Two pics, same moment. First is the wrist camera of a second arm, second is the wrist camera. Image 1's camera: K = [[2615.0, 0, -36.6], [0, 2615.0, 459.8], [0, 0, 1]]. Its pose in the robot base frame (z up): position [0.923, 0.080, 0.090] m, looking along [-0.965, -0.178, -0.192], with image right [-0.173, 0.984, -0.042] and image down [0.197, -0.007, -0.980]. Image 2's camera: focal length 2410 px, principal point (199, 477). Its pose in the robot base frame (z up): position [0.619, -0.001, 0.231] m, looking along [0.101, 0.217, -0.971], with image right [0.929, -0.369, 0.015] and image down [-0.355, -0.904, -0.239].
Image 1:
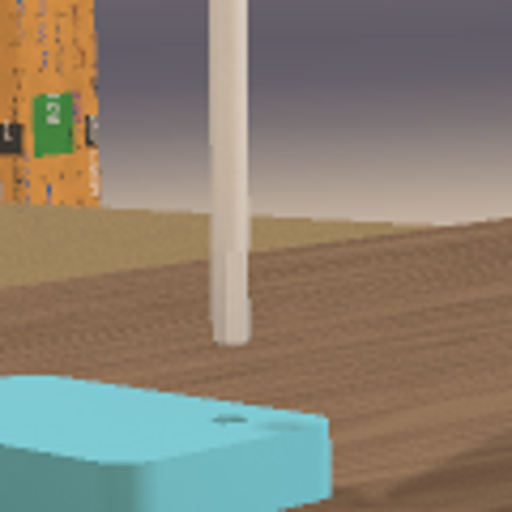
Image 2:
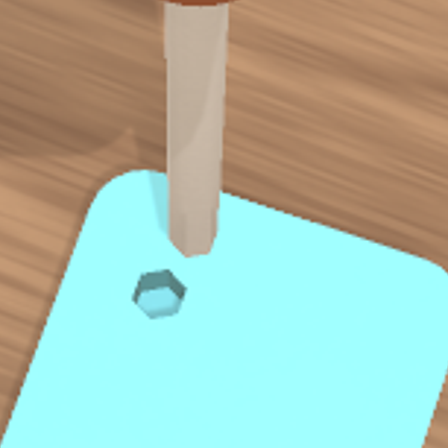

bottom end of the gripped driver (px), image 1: (230, 343)
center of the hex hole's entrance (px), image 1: (227, 419)
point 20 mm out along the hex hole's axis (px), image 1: (223, 237)
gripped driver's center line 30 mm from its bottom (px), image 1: (228, 60)
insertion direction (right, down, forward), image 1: [0.04, 0.98, 0.19]
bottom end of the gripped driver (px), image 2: (193, 236)
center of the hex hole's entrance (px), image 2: (159, 294)
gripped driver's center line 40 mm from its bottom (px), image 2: (196, 20)
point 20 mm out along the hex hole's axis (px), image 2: (158, 211)
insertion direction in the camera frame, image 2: [-0.01, 0.24, 0.97]
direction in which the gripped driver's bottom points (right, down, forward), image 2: [-0.01, 0.25, 0.97]
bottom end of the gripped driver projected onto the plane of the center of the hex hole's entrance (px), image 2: (191, 272)
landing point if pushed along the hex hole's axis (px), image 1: (232, 425)
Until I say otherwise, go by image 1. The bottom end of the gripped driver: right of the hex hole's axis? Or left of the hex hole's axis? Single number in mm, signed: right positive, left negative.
0.5
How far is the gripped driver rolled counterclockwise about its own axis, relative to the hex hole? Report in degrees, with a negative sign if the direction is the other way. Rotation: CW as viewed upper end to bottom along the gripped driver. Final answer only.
0.0
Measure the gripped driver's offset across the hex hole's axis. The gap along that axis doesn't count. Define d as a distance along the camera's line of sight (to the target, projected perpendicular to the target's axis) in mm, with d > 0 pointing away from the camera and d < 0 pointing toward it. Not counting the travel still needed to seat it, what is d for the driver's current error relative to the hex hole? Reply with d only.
-3.3
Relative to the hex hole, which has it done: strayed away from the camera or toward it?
toward
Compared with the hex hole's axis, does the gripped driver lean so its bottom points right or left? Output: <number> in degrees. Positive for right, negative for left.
-0.8
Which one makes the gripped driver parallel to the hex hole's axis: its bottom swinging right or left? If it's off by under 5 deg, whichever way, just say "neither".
neither
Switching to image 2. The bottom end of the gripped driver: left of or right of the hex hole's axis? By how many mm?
right, 2.7 mm
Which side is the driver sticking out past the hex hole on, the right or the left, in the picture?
right
